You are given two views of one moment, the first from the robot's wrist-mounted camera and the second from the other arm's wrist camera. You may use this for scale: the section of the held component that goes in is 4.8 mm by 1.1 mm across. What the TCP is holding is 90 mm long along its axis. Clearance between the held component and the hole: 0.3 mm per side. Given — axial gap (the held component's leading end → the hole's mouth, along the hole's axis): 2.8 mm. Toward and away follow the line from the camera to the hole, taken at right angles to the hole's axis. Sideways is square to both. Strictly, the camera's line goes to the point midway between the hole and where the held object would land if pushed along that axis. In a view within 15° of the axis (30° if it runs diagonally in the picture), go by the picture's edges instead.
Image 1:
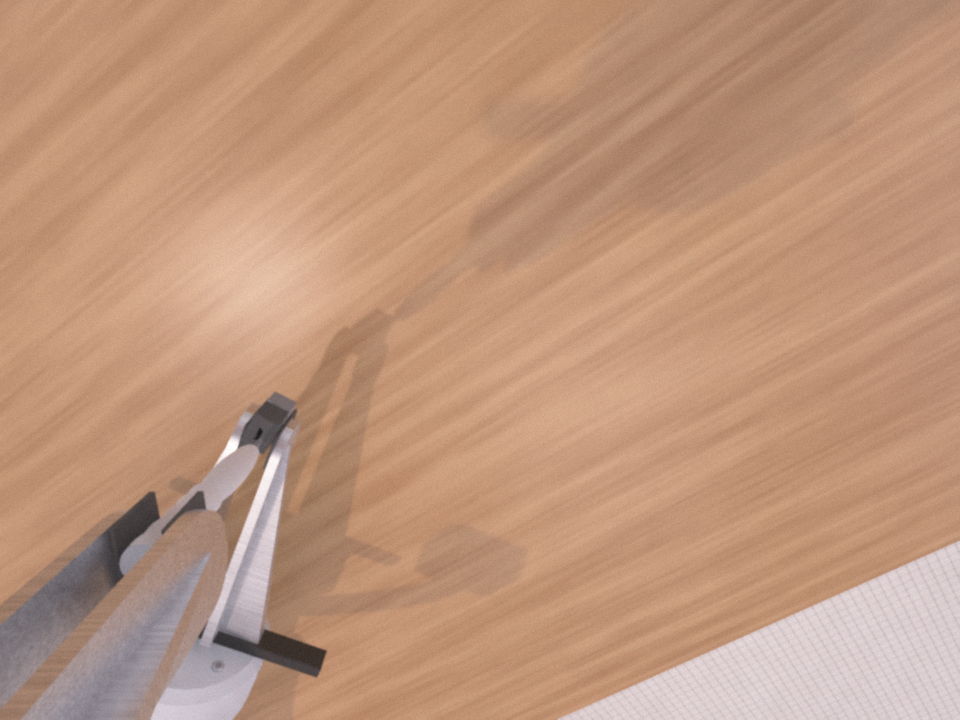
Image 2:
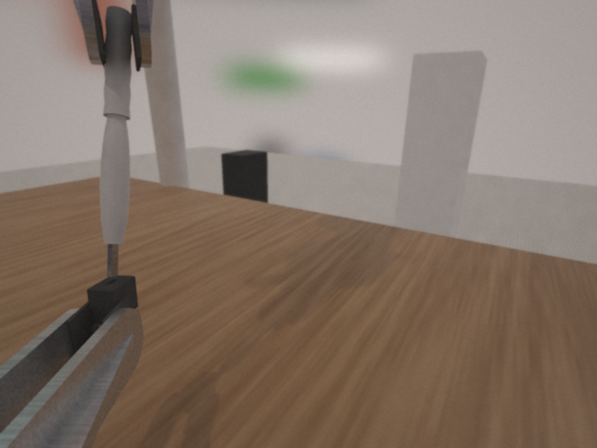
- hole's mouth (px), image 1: (258, 434)
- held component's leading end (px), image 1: (258, 444)
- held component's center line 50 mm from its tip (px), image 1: (210, 492)
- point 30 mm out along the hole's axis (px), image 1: (224, 475)
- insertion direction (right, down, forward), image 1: [-0.03, -0.28, 0.96]
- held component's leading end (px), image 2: (113, 276)
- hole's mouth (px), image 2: (112, 281)
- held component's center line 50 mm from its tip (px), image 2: (116, 130)
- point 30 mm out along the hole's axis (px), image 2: (102, 197)
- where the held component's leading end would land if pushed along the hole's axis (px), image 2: (113, 283)
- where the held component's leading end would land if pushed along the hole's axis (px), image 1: (261, 440)

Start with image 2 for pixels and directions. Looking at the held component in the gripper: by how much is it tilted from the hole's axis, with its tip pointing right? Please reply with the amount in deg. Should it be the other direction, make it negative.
-7

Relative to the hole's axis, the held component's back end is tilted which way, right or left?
right

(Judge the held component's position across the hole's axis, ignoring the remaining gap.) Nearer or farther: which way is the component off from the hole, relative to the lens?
Nearer

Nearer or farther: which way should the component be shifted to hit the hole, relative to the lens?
Farther

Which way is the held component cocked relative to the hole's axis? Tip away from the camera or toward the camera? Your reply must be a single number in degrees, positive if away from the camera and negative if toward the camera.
-10

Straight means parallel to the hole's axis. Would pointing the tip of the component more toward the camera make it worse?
Yes

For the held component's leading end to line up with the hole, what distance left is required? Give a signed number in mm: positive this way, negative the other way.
+0.5

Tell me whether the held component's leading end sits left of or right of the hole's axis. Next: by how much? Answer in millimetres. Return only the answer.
right, 0.5 mm
